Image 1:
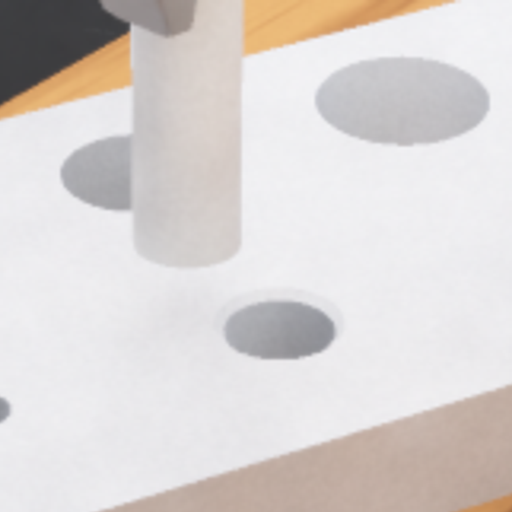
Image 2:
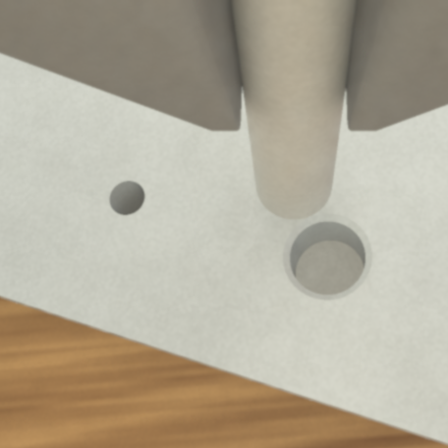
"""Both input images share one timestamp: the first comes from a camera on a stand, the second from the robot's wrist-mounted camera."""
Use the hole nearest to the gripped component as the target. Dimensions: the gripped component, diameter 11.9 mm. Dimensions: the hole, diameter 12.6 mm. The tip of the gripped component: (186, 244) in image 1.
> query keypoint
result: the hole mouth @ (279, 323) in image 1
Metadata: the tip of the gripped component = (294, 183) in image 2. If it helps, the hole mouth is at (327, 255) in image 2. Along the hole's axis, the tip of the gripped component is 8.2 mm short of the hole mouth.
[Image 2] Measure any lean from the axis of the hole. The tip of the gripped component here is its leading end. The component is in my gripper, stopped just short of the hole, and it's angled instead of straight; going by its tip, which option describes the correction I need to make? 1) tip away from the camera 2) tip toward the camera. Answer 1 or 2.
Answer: 1

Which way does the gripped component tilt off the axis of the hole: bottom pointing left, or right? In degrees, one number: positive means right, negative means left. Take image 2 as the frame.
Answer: -6

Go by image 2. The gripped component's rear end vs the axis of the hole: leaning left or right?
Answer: right

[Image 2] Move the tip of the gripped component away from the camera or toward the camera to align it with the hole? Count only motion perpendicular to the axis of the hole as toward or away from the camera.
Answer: toward

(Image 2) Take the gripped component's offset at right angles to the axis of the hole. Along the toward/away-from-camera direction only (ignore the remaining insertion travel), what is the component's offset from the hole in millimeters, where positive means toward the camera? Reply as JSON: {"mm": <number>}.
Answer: {"mm": -10}

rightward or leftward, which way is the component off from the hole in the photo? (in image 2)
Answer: leftward
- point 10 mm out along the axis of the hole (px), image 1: (279, 246)
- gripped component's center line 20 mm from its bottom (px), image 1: (186, 75)
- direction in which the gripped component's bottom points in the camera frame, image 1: [-0.04, 0.82, 0.57]
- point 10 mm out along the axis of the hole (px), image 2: (324, 238)
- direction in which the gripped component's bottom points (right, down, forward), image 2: [0.00, 0.34, 0.94]
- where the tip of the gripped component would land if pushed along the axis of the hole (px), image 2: (298, 201)
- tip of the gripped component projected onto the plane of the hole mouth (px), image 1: (188, 306)
